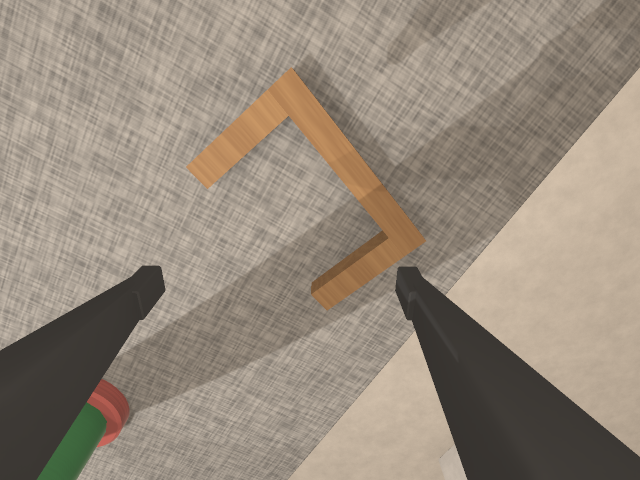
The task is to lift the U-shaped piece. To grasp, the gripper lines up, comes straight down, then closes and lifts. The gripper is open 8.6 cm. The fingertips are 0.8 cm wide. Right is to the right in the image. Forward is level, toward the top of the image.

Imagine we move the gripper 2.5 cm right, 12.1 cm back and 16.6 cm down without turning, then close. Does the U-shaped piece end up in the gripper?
No

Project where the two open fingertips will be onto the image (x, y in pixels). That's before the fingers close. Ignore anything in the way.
[283, 304] and [374, 304]

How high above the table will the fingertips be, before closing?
0.7 cm

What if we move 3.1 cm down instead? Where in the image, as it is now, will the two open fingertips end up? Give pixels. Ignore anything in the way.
[191, 244] and [381, 245]

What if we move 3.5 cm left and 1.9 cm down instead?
[98, 256] and [303, 256]

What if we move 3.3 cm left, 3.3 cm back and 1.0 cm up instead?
[80, 367] and [307, 367]

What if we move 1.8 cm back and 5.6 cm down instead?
[211, 256] and [371, 256]
